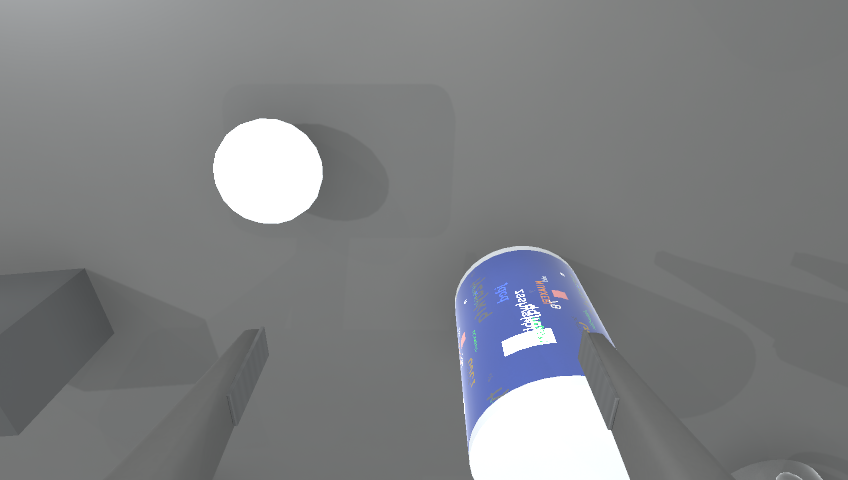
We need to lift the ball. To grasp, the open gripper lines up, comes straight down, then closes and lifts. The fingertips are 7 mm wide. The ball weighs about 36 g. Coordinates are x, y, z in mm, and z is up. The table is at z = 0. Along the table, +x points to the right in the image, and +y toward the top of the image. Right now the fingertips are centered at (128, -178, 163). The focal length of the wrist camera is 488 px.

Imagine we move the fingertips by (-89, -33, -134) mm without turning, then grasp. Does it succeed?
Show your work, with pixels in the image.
Open fingertips: (174, 221) and (307, 222)
Their height above the table: 30 mm
Way in: clear.
The fingers overlap it by 8 mm from their tips.
They only catch its edge, so the first finger pushes it aside.
Answer: No.

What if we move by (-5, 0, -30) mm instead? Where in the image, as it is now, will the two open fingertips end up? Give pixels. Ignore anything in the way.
(282, 268) and (528, 270)

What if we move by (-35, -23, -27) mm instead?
(179, 346) and (412, 348)

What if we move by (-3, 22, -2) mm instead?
(236, 241) and (577, 244)

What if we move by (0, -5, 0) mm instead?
(270, 360) and (576, 363)
